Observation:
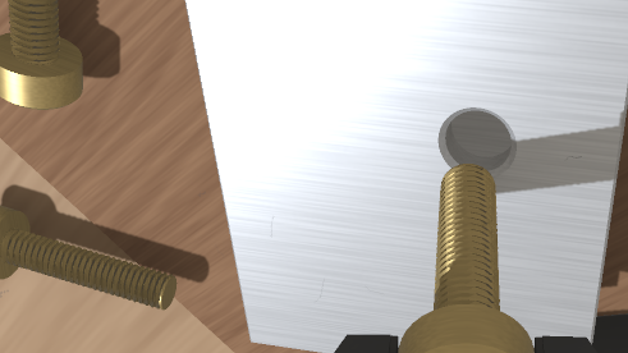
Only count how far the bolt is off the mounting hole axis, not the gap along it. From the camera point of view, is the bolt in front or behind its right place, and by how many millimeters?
Behind, 4.7 mm
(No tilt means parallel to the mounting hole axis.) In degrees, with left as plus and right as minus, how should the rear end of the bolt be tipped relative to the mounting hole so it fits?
+10°
